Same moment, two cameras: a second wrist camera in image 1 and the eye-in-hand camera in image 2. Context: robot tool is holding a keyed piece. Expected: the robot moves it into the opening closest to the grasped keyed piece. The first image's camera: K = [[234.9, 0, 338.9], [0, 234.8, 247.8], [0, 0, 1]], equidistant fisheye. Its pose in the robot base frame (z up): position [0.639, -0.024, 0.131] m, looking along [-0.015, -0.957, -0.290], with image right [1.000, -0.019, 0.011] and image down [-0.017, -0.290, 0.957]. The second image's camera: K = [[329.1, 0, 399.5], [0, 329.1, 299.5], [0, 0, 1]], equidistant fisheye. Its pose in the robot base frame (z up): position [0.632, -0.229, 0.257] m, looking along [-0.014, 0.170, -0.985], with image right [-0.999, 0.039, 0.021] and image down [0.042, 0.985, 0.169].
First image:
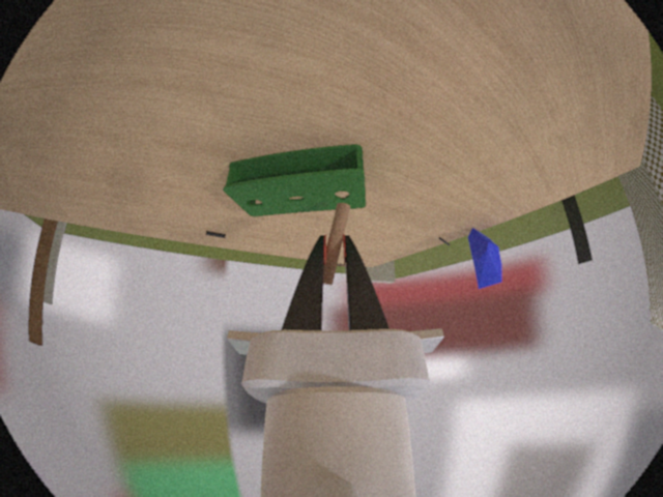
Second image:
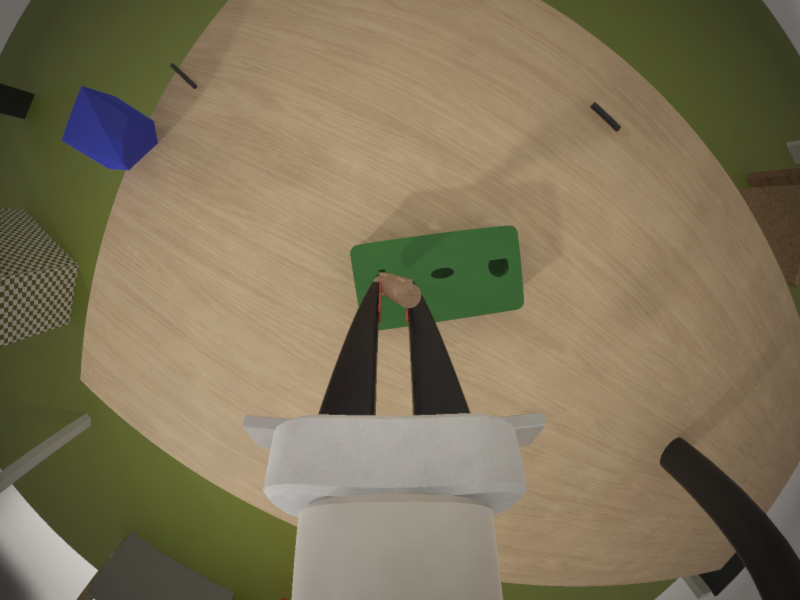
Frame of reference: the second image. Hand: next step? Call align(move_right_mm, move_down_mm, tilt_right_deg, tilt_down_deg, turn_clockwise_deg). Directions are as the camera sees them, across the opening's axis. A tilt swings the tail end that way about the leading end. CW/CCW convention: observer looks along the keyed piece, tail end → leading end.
align(1.0, -0.2, -13, 2, -8)
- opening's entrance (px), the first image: [342, 195]
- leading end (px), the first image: [343, 206]
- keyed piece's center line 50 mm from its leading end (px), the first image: [330, 262]
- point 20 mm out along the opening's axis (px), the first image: [342, 216]
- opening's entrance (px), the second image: [383, 281]
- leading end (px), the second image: [381, 283]
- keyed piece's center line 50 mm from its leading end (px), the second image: [400, 291]
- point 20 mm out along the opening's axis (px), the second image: [382, 285]
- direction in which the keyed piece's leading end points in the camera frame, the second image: [-0.25, -0.13, 0.96]
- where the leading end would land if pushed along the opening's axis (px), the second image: [382, 282]
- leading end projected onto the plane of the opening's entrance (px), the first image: [343, 195]
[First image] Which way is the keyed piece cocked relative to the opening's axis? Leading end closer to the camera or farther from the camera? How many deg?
closer, 1°
